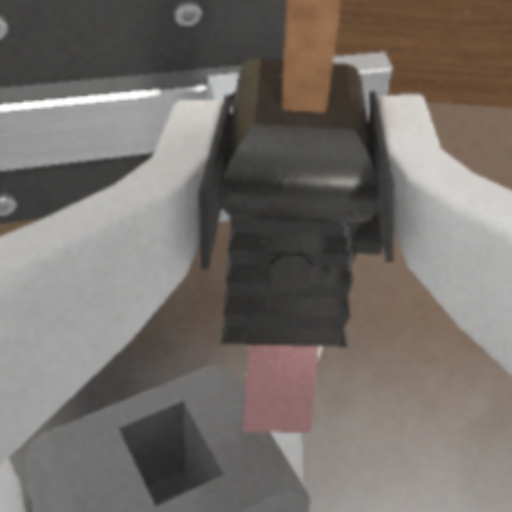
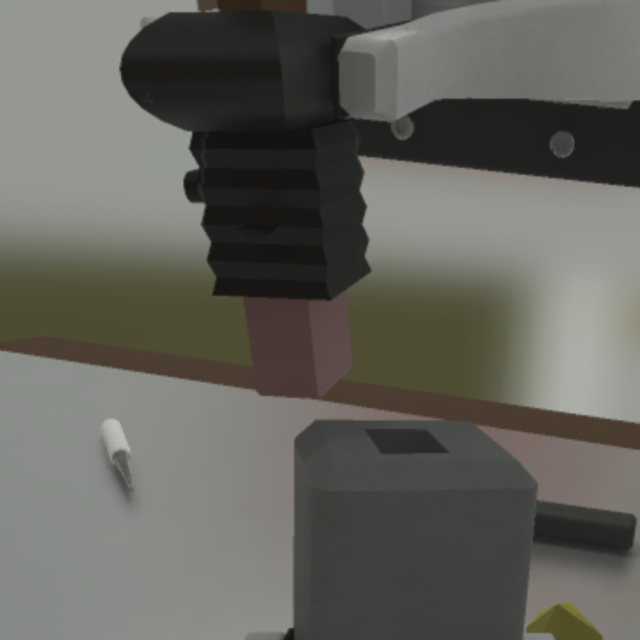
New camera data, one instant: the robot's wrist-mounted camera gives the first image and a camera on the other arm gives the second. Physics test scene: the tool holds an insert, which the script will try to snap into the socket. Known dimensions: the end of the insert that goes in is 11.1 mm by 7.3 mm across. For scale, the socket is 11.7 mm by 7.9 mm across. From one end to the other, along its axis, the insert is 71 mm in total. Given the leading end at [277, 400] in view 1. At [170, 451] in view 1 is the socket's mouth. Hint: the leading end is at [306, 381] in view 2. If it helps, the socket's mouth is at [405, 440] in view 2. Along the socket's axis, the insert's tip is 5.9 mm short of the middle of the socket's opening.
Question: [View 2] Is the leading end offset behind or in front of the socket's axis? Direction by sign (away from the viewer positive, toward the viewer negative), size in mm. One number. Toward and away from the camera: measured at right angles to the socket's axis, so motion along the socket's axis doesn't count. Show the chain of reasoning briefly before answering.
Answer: View 2: leading end at [306, 381], socket at [405, 440]
View 1: leading end at [277, 400], socket at [170, 451]
Let g be the gap along the axis, d the offset away from view 2's camera, and s the offset to the right in view 2
s ≈ -11.6 mm
In view 2 it looks 6.3 mm out along the axis: 0.97 g + 0.24 d + 0.01 s = 6.3
In view 1 it looks 3.6 mm out along the axis: 0.65 g - 0.75 d - 0.15 s = 3.6
Solving: g = 6.0 mm, d = 2.7 mm
So: 2.7
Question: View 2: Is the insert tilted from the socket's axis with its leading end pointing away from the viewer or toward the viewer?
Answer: Away
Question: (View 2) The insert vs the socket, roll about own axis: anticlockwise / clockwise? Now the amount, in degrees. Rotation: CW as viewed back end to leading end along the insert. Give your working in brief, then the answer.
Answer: Across its leading end, its midline runs from [279, 379] to [335, 383]
Matched to the socket, that would run from [276, 384] to [336, 378]
So it's rolled about 28° clockwise
So: Clockwise, 28 deg
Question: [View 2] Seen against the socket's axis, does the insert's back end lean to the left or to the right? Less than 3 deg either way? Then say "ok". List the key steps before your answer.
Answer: Leading end at [306, 381]
30 mm back along its center line: [274, 97]
If it were straight, that would be at [310, 100]
The difference has a component of 32.0 px to the left
At about 9.96 px/mm, that's 32.0 / 9.96 = 3.2 mm
Its back end leans asin(3.2 / 30) = 6° that way, so its leading end points to the right
So: Left
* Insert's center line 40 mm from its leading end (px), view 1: [306, 66]
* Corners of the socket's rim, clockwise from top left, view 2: [364, 429], [426, 429], [450, 453], [381, 453]
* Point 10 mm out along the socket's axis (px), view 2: [409, 355]
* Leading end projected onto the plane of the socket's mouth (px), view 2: [306, 431]
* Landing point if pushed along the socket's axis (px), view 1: [276, 438]
